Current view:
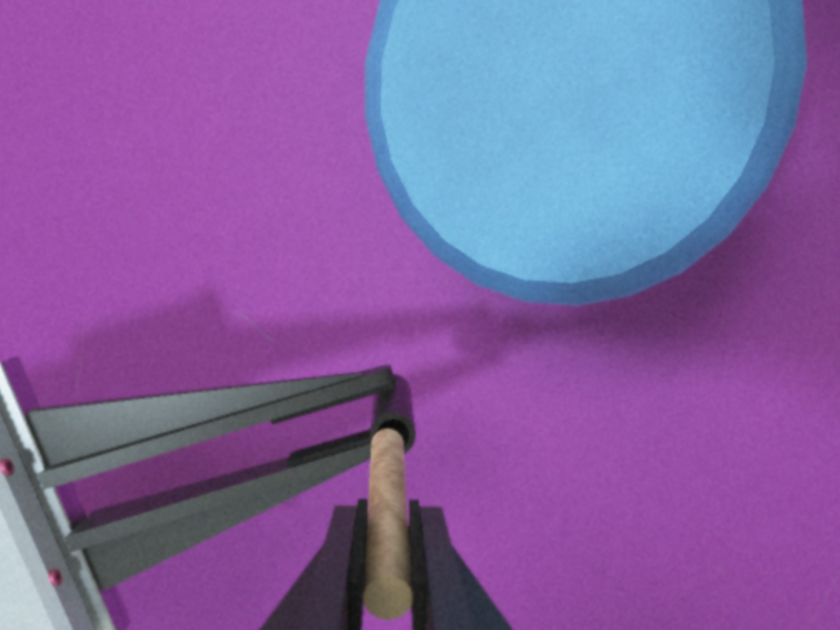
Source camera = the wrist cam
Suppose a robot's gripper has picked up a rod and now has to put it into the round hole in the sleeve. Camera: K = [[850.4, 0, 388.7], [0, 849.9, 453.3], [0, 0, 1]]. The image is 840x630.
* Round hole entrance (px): [392, 435]
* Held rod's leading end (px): [387, 444]
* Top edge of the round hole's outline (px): [392, 419]
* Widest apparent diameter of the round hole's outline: 33 px
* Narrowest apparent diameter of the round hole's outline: 31 px
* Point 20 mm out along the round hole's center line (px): [393, 456]
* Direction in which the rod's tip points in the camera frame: [0.00, -0.32, 0.95]
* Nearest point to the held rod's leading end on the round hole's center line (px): [392, 443]
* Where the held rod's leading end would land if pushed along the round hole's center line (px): [387, 435]
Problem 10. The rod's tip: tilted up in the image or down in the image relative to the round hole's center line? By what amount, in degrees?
Up, 4°
